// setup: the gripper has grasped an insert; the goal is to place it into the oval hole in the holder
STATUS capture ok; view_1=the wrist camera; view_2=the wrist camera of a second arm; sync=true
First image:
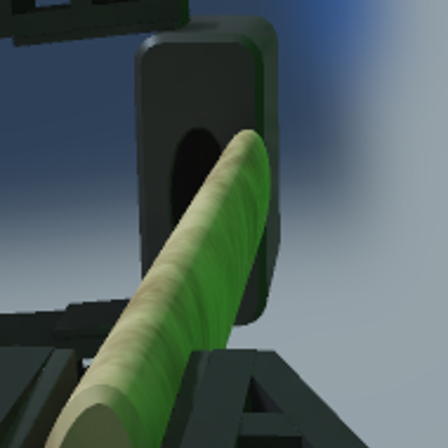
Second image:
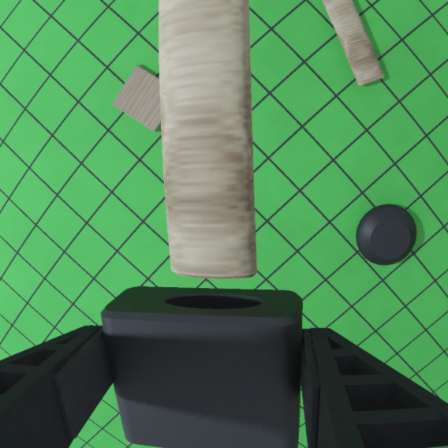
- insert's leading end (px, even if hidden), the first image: (240, 200)
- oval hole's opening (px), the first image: (200, 201)
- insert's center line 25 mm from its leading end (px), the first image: (223, 238)
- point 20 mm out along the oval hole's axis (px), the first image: (183, 232)
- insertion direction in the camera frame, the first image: [0.02, -0.23, 0.97]
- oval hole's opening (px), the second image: (212, 300)
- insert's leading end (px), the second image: (213, 274)
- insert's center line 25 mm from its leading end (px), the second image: (206, 171)
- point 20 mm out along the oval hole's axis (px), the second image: (208, 215)
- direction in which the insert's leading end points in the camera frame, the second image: [0.02, 0.95, 0.32]
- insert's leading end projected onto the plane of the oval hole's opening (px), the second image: (213, 291)
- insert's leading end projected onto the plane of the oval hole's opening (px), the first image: (243, 194)
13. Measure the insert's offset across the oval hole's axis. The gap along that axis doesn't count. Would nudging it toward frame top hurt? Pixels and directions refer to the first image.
Yes
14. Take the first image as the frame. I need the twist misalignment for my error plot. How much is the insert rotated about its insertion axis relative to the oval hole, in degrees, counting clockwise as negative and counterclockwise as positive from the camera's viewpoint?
-9°
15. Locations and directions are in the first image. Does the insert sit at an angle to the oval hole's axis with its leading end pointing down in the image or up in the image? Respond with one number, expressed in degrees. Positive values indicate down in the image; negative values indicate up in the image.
1
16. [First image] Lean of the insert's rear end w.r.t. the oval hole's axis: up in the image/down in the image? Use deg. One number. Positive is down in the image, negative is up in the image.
-1
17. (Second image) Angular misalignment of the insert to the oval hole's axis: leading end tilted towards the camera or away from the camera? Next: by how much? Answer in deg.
0°
